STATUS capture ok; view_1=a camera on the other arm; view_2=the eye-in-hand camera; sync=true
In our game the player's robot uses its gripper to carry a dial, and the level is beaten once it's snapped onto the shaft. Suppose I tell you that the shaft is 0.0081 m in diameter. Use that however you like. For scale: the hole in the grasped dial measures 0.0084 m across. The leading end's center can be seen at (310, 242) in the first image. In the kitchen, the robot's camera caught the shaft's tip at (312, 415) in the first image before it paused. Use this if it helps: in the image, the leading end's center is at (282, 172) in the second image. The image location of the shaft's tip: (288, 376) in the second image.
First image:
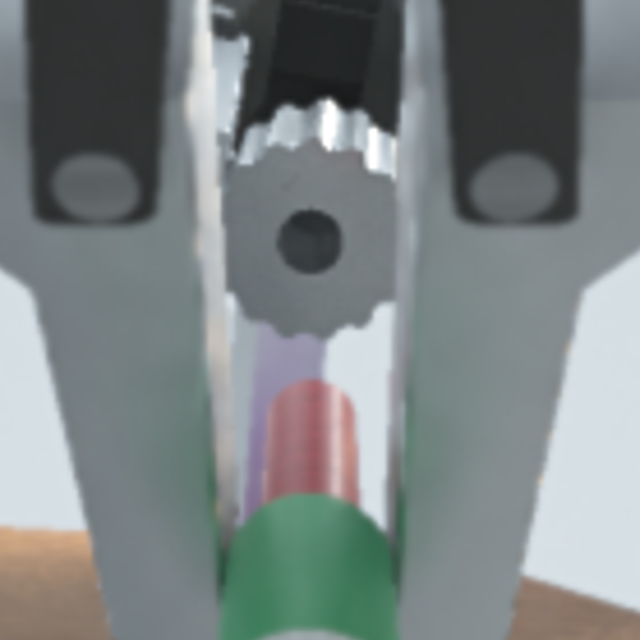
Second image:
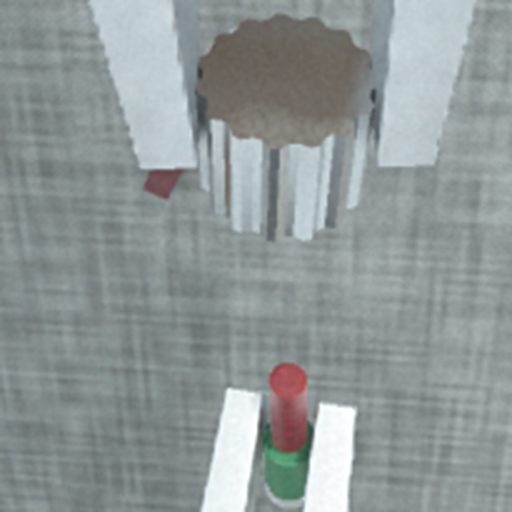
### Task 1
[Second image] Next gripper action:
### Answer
Tilt the dial's tail end 2° to the left, pivoting on its leading end. Move the dial 2 mm toward the viewer. Then slide it straight on.
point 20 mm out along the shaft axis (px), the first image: (313, 345)
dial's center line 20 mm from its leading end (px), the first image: (317, 202)
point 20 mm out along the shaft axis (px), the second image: (286, 330)
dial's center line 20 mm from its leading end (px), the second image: (286, 89)
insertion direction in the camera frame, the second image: [0.01, 0.67, 0.75]
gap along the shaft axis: 67 mm
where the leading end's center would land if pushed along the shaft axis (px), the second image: (287, 365)
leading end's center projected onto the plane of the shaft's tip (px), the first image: (305, 439)

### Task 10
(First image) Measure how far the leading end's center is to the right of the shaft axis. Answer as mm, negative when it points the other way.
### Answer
-1

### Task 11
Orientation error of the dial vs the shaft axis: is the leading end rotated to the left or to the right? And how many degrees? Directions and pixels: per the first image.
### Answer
left, 2°

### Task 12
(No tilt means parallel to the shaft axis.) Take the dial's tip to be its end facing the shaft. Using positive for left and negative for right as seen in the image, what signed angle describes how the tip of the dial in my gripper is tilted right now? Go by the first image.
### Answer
2°
